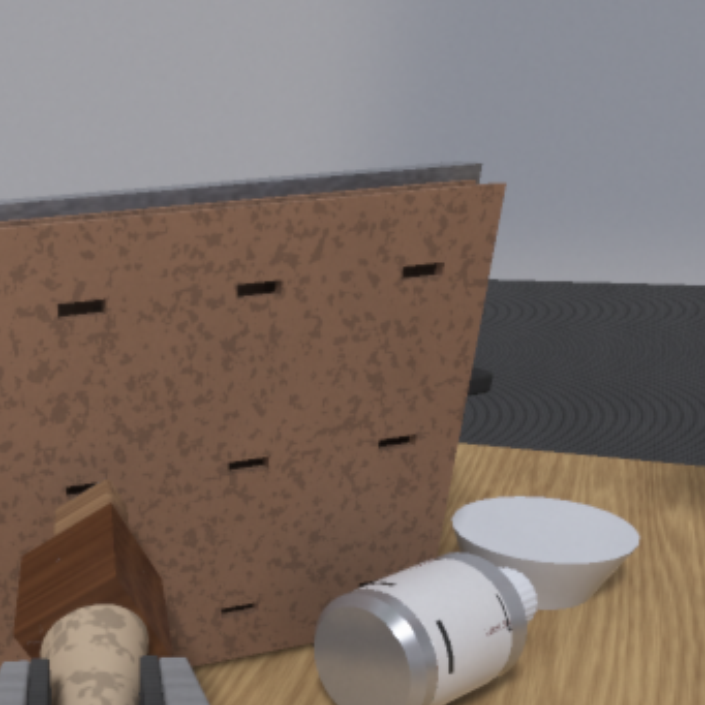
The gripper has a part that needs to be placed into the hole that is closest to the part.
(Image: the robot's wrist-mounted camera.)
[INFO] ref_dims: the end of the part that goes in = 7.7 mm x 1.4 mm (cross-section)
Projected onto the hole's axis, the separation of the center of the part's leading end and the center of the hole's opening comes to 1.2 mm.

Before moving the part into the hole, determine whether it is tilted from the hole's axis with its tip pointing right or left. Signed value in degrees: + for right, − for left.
17
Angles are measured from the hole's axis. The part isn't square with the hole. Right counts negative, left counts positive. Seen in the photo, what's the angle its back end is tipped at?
17°
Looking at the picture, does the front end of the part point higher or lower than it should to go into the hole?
higher
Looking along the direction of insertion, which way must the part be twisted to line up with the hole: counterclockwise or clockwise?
clockwise
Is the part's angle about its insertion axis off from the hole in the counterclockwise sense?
Yes.
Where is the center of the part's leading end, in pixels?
(90, 491)
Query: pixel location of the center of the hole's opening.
(88, 490)
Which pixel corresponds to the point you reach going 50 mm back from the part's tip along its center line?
(93, 625)
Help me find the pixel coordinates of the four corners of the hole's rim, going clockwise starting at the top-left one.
(66, 487), (110, 480), (110, 492), (66, 499)
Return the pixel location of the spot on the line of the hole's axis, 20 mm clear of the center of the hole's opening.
(123, 527)
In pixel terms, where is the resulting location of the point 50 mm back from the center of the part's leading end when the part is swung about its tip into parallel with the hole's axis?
(193, 603)
